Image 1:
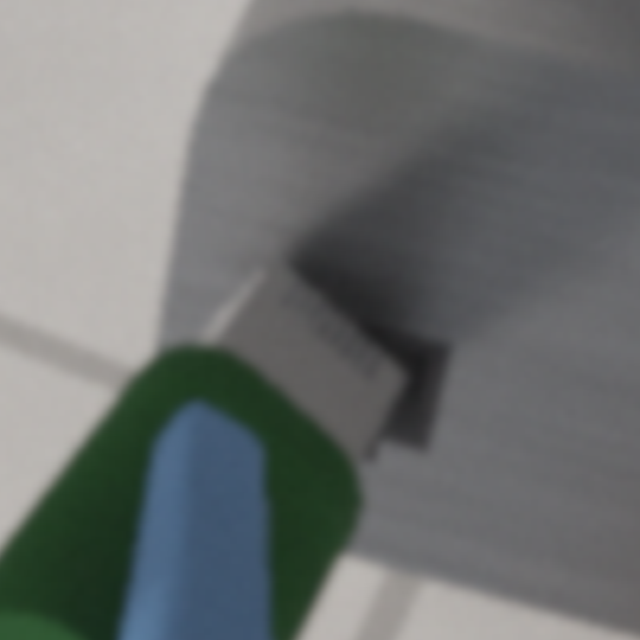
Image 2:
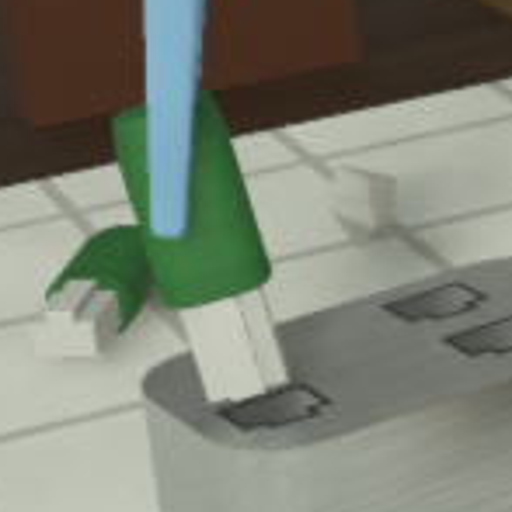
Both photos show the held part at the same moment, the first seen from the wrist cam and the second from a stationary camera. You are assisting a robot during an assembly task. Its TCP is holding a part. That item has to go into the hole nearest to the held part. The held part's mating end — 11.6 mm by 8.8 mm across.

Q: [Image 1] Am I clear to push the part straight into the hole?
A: Not yet. Swing the part's back end 6° to the right and 10° away from the viewer, pivoting on its tip. Twist it 27° anticlockwise, as seen from its back end. Shift the part 2.0 mm to the right and 3.5 mm away from the viewer. Then guide it straight in.
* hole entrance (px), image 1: [335, 371]
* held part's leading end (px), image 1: [311, 345]
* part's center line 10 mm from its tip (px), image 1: [265, 416]
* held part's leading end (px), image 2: [249, 386]
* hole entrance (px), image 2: [273, 407]
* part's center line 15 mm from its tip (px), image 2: [219, 291]
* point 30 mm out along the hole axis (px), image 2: [247, 214]
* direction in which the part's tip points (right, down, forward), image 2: [0.26, 0.93, 0.28]
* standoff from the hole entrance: 2.5 mm
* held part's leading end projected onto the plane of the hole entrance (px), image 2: [251, 402]
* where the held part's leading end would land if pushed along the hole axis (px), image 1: [319, 322]
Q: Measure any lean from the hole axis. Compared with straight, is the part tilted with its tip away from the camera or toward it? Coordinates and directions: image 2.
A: It's tilted with its tip toward the camera.
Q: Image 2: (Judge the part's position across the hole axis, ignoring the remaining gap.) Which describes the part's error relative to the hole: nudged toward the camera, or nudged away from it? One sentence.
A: It's nudged away from the camera.
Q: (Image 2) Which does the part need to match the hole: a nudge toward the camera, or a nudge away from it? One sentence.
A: It needs a nudge toward the camera.
